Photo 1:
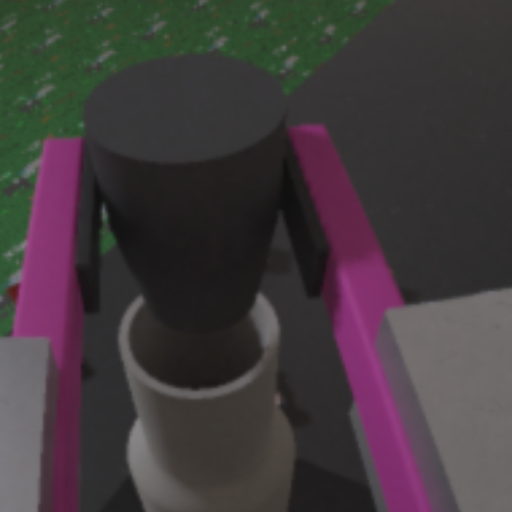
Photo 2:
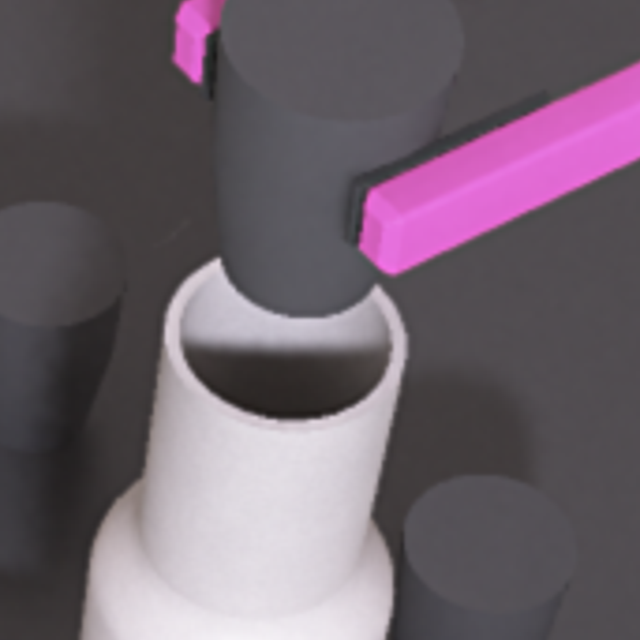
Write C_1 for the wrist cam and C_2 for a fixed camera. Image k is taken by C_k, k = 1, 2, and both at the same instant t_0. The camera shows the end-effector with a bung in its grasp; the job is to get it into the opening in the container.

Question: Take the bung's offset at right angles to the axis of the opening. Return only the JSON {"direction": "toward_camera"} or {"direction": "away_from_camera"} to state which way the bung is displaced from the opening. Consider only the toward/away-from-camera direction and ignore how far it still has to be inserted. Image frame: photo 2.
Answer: {"direction": "away_from_camera"}
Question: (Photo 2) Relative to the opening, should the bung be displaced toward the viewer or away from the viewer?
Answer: Toward the viewer
